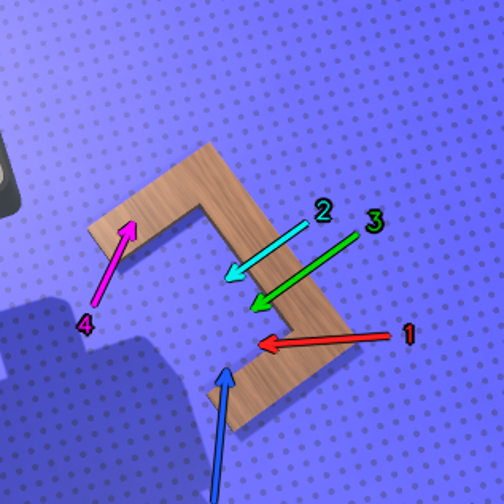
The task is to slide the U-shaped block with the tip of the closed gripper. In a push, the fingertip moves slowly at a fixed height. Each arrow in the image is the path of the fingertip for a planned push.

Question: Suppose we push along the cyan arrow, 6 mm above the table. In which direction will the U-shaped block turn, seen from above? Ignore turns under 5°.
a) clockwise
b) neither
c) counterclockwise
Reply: b
